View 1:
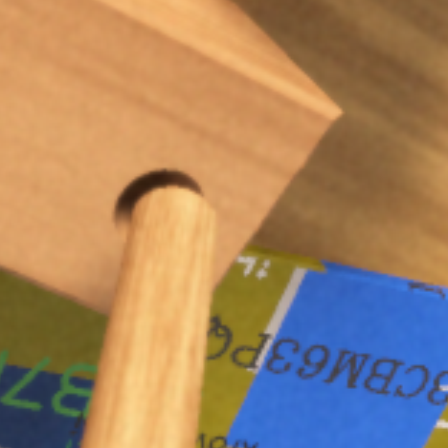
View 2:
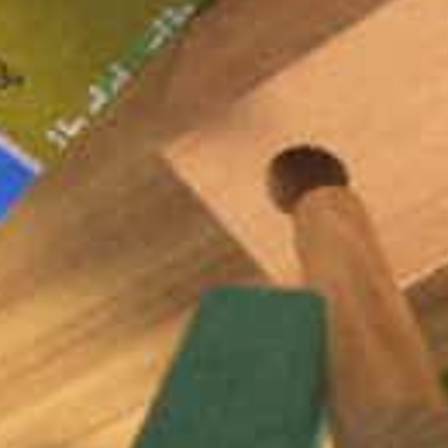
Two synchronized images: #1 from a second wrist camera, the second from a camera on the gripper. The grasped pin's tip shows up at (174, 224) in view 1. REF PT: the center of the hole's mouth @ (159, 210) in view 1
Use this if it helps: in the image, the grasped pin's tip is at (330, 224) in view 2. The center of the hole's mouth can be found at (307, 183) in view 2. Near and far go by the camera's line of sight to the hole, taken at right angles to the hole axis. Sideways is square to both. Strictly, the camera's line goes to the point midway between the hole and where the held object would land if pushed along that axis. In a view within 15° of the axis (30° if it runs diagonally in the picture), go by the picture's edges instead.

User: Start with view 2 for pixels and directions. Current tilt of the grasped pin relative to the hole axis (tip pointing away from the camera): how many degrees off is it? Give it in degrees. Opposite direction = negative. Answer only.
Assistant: +22
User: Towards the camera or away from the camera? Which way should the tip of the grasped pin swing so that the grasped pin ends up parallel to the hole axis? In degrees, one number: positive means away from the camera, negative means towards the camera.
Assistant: -22
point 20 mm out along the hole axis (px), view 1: (224, 317)
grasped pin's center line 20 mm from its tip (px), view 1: (155, 342)
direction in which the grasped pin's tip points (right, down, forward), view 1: [0.24, -0.41, 0.88]
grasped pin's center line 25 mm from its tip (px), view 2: (347, 279)
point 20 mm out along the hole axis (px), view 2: (289, 285)
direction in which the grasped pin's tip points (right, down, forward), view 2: [-0.10, -0.05, 0.99]
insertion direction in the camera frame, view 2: [0.04, -0.40, 0.91]
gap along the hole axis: 8 mm
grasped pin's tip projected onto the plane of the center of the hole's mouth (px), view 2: (336, 185)
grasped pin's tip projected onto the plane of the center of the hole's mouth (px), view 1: (149, 185)
